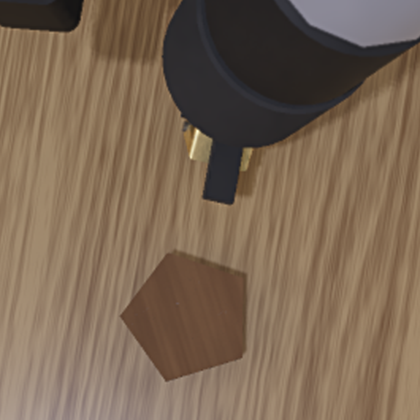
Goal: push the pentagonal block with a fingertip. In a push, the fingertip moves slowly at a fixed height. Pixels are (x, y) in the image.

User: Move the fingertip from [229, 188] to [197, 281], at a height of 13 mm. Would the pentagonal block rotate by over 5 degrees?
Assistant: No
